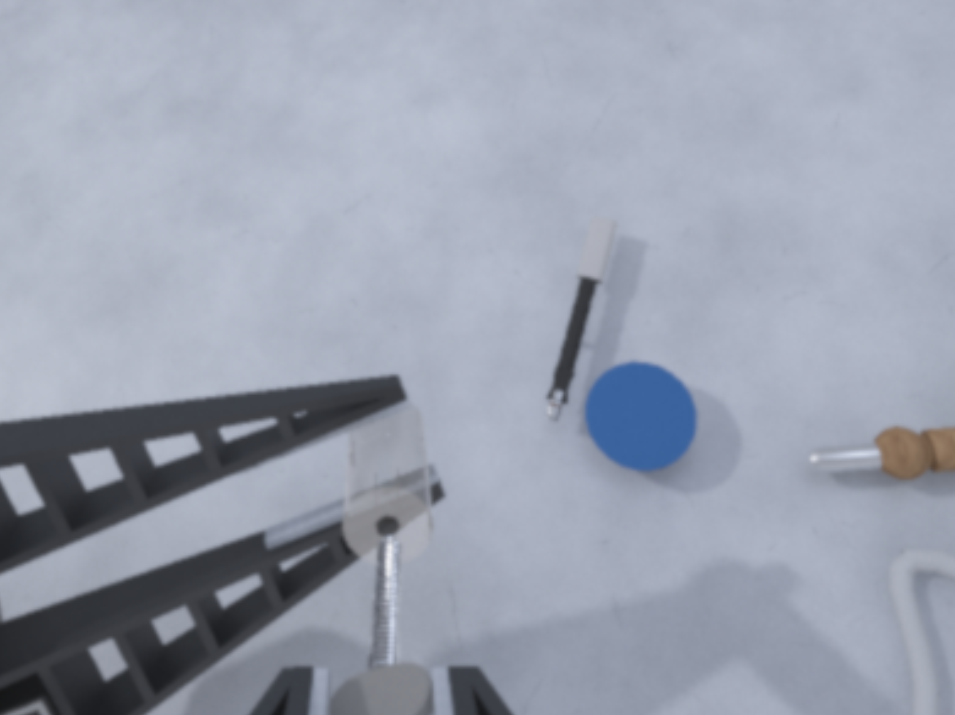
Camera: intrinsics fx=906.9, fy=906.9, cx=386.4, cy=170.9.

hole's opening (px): x=388, y=526
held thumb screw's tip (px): x=389, y=546
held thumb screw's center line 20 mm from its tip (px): x=384, y=637
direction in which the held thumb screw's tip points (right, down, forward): [0.04, -0.24, 0.97]
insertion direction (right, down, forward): [-0.01, -0.24, 0.97]
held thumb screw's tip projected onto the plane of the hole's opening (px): x=388, y=448
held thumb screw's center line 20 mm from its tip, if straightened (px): x=391, y=637

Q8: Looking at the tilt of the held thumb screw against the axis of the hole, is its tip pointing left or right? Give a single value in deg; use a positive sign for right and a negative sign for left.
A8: +3

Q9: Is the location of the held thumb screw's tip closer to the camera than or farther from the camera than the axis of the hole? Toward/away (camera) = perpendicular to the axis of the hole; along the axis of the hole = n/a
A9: closer
